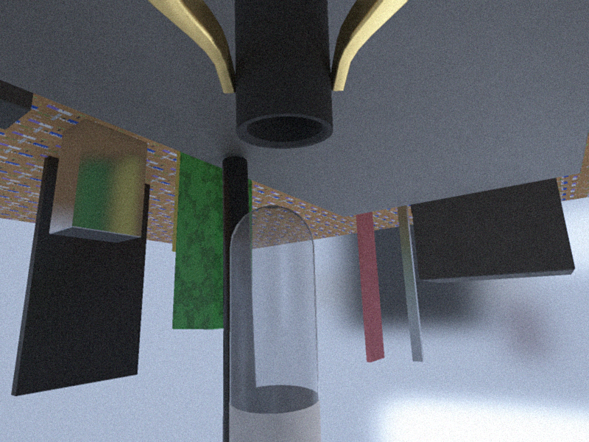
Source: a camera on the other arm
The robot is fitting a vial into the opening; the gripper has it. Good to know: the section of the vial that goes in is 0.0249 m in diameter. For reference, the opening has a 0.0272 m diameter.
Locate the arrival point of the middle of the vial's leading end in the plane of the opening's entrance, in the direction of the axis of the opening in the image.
[269, 115]
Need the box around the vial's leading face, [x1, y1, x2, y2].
[263, 205, 279, 208]
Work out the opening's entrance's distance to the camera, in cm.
13.3 cm
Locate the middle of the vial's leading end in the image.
[271, 206]
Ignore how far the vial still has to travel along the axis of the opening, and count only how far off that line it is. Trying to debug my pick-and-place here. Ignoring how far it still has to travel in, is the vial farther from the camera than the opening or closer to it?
Closer
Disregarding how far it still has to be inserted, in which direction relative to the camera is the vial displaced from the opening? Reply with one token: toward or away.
toward
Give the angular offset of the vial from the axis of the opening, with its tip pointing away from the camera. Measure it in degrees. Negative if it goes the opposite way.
3
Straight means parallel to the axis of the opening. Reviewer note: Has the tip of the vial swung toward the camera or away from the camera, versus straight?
The tip has swung 3° away from the camera.
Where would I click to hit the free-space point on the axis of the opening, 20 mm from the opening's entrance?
[286, 188]
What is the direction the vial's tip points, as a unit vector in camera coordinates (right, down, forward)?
[-0.03, -0.99, 0.17]
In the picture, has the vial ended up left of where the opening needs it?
Yes
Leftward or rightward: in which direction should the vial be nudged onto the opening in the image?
Rightward
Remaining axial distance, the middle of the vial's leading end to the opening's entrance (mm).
29.0 mm
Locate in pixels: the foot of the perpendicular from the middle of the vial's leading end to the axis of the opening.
[287, 213]
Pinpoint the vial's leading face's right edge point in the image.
[280, 206]
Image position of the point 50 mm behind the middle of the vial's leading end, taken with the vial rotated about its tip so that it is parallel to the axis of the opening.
[275, 378]
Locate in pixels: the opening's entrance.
[284, 133]
